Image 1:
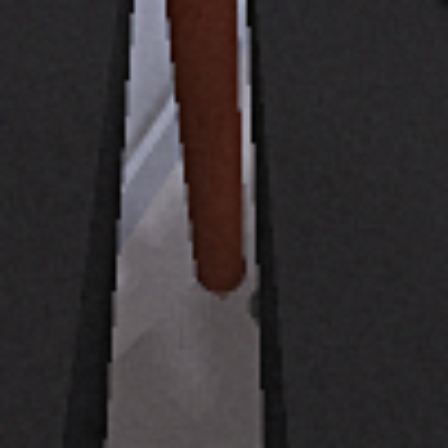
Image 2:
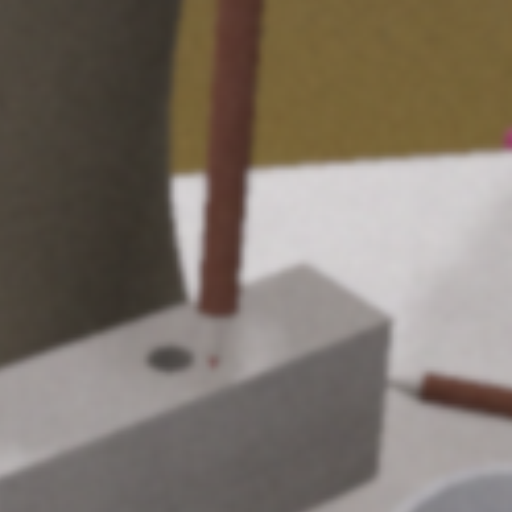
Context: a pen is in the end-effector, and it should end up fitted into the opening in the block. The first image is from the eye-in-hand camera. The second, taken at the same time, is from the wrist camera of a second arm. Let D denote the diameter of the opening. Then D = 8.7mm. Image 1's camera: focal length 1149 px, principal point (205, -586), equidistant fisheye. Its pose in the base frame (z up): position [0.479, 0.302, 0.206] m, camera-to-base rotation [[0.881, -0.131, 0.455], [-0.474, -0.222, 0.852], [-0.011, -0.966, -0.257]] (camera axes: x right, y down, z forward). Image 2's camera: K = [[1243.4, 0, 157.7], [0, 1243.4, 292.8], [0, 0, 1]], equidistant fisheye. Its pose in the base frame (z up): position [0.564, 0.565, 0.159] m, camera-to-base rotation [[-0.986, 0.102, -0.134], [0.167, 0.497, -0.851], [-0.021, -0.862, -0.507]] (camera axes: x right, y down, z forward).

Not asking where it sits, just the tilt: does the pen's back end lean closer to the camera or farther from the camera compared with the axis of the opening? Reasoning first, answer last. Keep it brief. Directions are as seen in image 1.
Leading end at (222, 299)
50 mm back along its center line: (211, 154)
If it were straight, that would be at (221, 106)
The difference has a component of 45.2 px closer to the camera
At about 5.84 px/mm, that's 45.2 / 5.84 = 7.7 mm
Its back end leans asin(7.7 / 50) = 9° that way, so its leading end points farther from the camera
So: closer
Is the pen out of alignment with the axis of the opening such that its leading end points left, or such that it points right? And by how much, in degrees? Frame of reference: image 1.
1 degree right
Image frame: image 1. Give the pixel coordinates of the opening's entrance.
(275, 305)
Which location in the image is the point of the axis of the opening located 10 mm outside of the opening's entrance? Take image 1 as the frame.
(277, 273)
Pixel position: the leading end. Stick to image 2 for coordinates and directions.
(212, 369)
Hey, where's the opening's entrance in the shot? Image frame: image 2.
(170, 359)
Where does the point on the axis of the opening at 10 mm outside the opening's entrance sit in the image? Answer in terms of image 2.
(169, 310)
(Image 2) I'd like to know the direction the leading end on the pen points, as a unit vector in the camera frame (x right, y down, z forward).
[-0.05, 0.92, 0.38]
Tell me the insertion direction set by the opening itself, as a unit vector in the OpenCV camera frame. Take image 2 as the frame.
[0.02, 0.86, 0.51]
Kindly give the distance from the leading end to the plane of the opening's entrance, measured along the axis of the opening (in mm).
0.2
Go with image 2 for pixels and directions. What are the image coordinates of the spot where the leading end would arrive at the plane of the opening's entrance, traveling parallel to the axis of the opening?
(212, 370)
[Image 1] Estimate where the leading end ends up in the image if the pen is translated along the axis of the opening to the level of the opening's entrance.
(222, 299)
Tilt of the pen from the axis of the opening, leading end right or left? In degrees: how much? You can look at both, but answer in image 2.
4 degrees left
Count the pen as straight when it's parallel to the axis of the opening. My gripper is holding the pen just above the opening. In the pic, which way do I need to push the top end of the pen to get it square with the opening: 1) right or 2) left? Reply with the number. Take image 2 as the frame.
2
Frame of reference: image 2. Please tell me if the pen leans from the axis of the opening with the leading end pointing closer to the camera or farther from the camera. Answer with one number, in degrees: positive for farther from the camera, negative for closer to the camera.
-8
